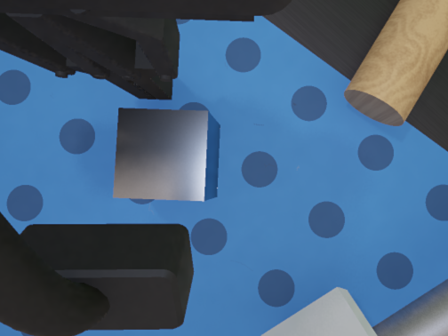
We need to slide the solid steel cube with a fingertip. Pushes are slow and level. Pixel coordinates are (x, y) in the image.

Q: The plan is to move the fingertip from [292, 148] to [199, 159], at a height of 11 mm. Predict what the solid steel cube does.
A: It slides along with almost no turn.
